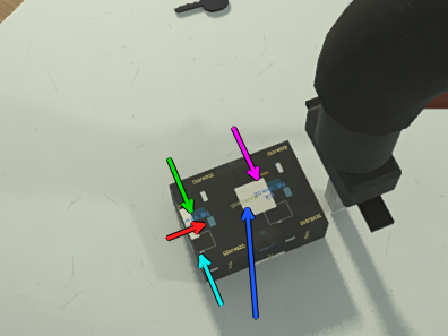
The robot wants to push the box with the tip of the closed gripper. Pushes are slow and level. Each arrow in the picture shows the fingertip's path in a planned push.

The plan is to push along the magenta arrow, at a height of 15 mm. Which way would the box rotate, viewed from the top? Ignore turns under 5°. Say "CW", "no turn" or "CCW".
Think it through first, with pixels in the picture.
The push goes from (233, 128) to (257, 178).
In the picture, it goes mostly down.
The center of mass is at (247, 211).
The push's line passes right of the center of mass.
Pushing down, right of the center of mass, turns it clockwise.
Answer: CW
